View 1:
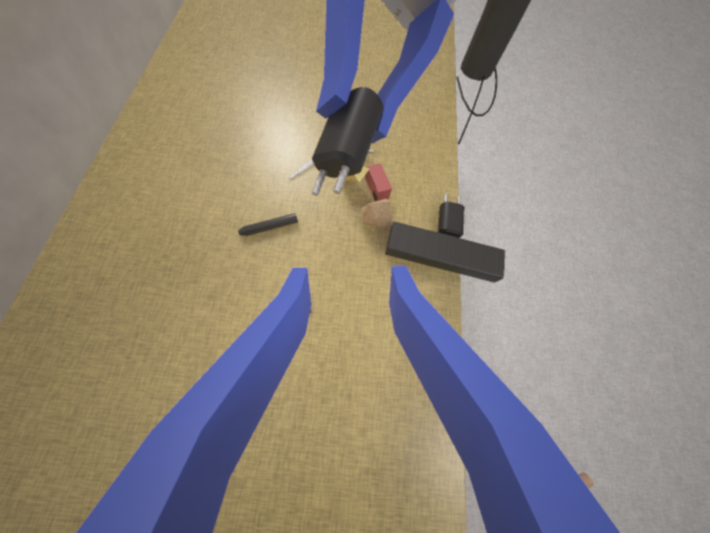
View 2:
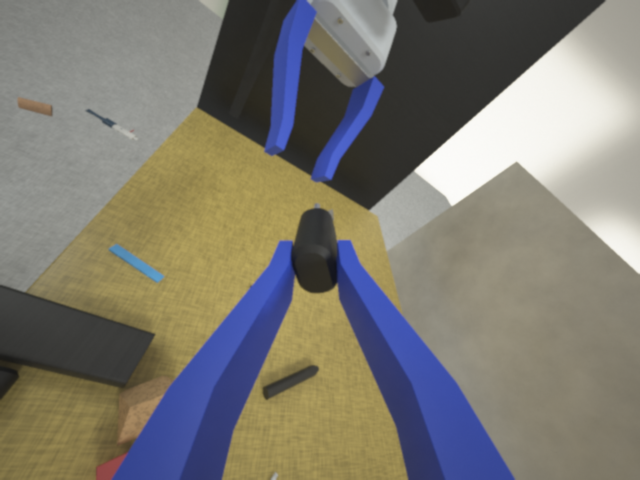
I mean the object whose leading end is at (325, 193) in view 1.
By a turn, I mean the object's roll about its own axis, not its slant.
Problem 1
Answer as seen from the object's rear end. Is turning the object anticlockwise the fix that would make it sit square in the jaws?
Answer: no
